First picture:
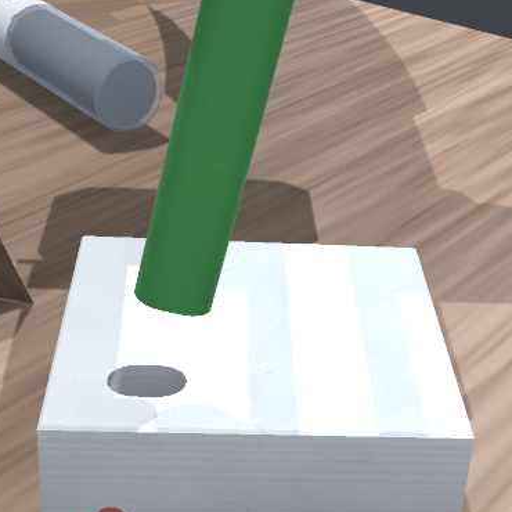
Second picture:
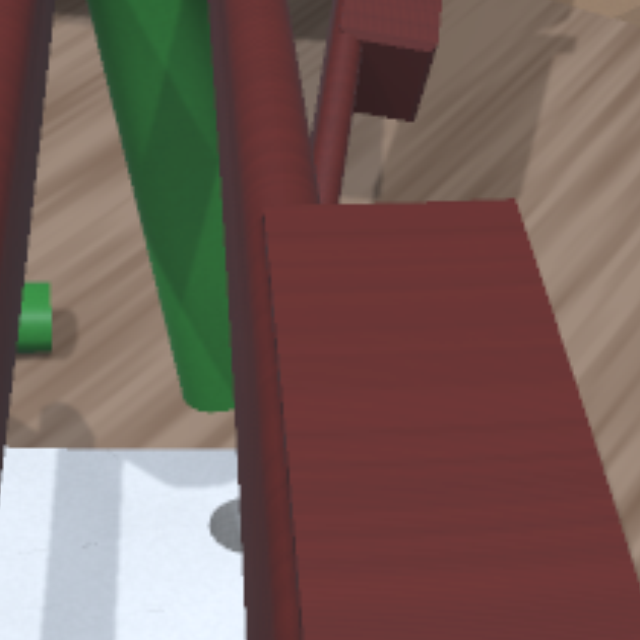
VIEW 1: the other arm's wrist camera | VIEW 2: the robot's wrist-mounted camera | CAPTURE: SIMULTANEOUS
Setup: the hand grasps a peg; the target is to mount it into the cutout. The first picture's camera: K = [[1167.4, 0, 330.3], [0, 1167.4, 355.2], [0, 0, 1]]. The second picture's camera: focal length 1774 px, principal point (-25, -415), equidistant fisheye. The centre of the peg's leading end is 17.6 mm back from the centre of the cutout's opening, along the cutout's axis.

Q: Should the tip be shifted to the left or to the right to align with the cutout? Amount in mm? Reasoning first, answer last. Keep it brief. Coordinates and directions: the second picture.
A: Tip at (235, 384), cutout at (265, 525)
Gap along the axis ≈ 17.6 mm
Pushed straight in, it lands at (227, 497)
Its miss has a component of 40.4 px to the left
Scale that way ≈ 8.92 px/mm
Offset = 40.4 / 8.92 = 4.5 mm
Answer: Right, 4.5 mm
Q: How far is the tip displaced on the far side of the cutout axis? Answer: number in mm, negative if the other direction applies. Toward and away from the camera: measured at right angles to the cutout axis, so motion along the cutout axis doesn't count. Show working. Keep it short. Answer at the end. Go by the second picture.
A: The second picture: tip at (235, 384), cutout at (265, 525)
The first picture: tip at (173, 299), cutout at (147, 380)
Let g be the gap along the axis, d the offset away from the second picture's camera, and s the offset to the right in the second picture
s ≈ -4.5 mm
In the second picture it looks 15.4 mm out along the axis: 0.71 g + 0.71 d + 0.01 s = 15.4
In the first picture it looks 12.1 mm out along the axis: 0.84 g - 0.54 d + 0.08 s = 12.1
Solving: g = 17.5 mm, d = 4.2 mm
Answer: 4.2
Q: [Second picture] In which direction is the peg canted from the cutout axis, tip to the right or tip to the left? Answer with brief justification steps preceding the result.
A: Tip at (235, 384)
30 mm back along its center line: (186, 164)
If it were straight, that would be at (248, 157)
The difference has a component of 61.0 px to the left
At about 10.06 px/mm, that's 61.0 / 10.06 = 6.1 mm
Its tail end leans asin(6.1 / 30) = 12° that way, so its tip points to the right
Answer: Right
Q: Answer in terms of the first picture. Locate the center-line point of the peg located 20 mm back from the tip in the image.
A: (203, 177)
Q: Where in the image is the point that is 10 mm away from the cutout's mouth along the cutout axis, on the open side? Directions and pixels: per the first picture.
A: (146, 326)
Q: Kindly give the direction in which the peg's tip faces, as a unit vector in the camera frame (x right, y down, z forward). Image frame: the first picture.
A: [-0.28, 0.83, 0.48]
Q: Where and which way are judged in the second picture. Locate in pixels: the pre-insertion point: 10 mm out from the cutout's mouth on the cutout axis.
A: (271, 462)
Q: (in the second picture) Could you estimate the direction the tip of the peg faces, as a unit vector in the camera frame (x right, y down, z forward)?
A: [0.23, 0.94, 0.24]
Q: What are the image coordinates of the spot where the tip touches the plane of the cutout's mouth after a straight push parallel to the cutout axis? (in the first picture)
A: (172, 397)
